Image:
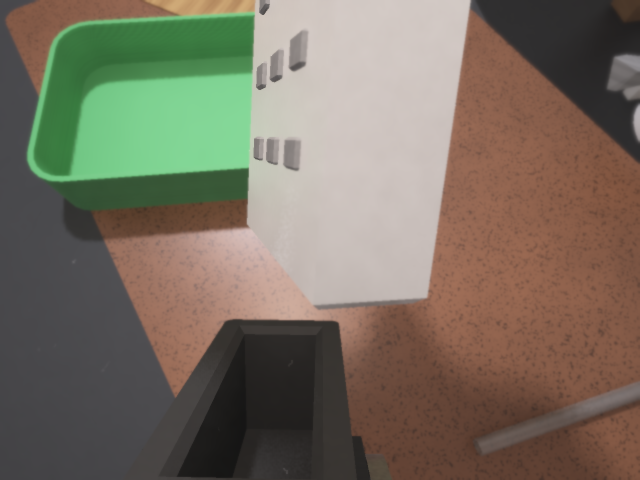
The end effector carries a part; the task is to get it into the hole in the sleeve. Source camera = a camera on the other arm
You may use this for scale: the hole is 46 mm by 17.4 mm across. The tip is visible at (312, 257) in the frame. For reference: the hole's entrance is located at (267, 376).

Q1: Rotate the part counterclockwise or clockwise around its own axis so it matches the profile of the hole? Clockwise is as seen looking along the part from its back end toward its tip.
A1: Clockwise
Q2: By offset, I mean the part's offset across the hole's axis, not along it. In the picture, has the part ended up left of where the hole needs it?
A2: No
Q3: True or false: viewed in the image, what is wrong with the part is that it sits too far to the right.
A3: True
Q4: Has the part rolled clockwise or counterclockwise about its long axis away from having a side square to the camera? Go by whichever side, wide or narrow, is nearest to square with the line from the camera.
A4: Counterclockwise
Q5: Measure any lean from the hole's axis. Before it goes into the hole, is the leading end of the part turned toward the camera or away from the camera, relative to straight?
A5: away
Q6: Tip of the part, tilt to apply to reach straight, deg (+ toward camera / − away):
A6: 4°
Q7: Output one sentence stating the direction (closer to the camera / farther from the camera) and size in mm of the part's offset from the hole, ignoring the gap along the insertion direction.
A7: The part is 4.2 mm closer to the camera.
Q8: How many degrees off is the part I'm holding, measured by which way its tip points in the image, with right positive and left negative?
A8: -4°
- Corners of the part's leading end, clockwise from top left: (253, 230), (309, 230), (413, 303), (318, 309)
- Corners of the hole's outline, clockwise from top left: (244, 327), (316, 328), (311, 470), (175, 467)
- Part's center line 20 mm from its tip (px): (322, 134)
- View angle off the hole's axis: 61°
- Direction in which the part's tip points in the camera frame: [-0.07, 0.97, 0.22]
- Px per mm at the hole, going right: 5.4
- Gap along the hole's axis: 23.5 mm
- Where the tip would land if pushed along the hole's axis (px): (311, 387)
